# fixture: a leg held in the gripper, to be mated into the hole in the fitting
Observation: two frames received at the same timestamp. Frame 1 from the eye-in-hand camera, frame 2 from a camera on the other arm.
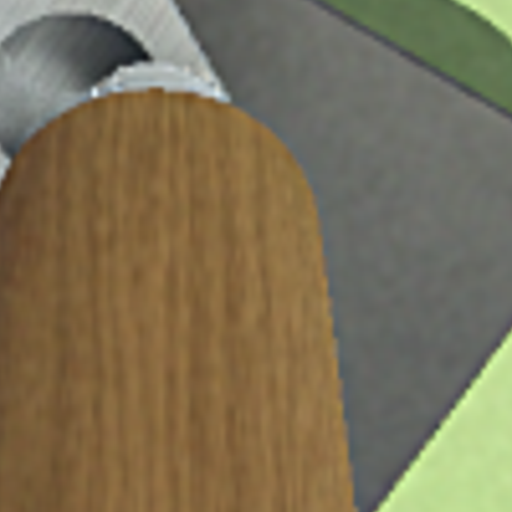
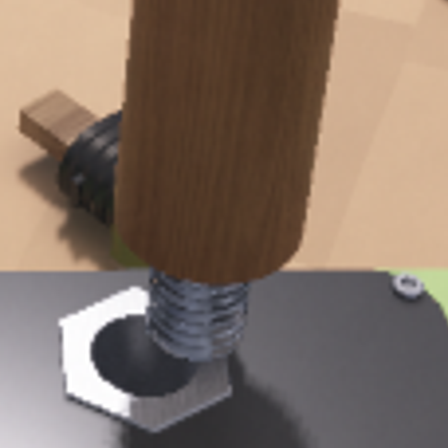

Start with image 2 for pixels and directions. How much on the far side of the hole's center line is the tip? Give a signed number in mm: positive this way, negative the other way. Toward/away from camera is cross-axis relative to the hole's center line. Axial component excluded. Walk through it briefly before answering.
Image 2: tip at [194, 326], hole at [143, 354]
Image 1: tip at [153, 138], hole at [71, 98]
Let g be the gap along the axis, d the offset away from image 2's camera, and s the offset to the right in image 2
s ≈ 7.3 mm
In image 2 it looks 5.4 mm out along the axis: 0.67 g + 0.75 d - 0.02 s = 5.4
In image 1 it looks 3.1 mm out along the axis: 0.36 g - 0.74 d + 0.57 s = 3.1
Solving: g = 4.3 mm, d = 3.5 mm
Final answer: 3.5
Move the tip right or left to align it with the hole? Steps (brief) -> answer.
Tip at [194, 326], hole at [143, 354]
Gap along the axis ≈ 4.3 mm
Pushed straight in, it lands at [191, 344]
Its miss has a component of 46.8 px right
Scale that way ≈ 6.38 px/mm
Offset = 46.8 / 6.38 = 7.3 mm
Final answer: left
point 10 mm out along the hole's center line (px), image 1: [67, 137]
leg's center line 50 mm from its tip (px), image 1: [153, 387]
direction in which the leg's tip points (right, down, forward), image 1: [0.00, -0.30, 0.95]
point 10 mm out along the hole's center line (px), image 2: [147, 311]
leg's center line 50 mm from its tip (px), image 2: [224, 81]
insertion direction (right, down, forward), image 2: [0.02, 0.81, 0.59]
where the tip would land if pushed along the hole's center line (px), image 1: [153, 121]
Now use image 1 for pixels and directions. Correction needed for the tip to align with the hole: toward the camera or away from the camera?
toward
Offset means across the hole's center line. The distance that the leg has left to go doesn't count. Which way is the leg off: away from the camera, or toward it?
away
